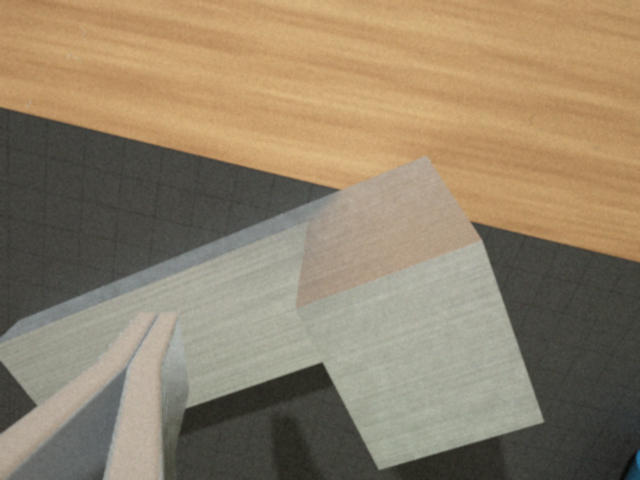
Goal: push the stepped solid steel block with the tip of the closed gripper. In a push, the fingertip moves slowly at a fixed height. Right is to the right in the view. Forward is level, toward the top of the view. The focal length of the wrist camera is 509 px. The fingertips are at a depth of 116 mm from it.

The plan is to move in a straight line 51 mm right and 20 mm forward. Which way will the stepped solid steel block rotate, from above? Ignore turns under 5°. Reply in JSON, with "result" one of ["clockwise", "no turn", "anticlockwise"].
{"result": "clockwise"}

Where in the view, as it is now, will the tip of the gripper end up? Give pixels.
(396, 280)

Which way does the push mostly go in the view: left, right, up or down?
right

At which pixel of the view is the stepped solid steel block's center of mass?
(296, 311)

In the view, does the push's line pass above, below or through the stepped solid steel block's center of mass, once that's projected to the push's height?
Above it

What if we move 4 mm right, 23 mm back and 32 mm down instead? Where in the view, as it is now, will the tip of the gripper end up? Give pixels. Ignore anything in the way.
(218, 355)

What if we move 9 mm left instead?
(126, 354)

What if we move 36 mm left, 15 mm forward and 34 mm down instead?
(65, 233)

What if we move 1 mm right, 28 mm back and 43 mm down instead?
(220, 347)

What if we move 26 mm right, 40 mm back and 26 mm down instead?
(293, 415)

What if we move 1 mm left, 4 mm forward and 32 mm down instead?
(194, 275)
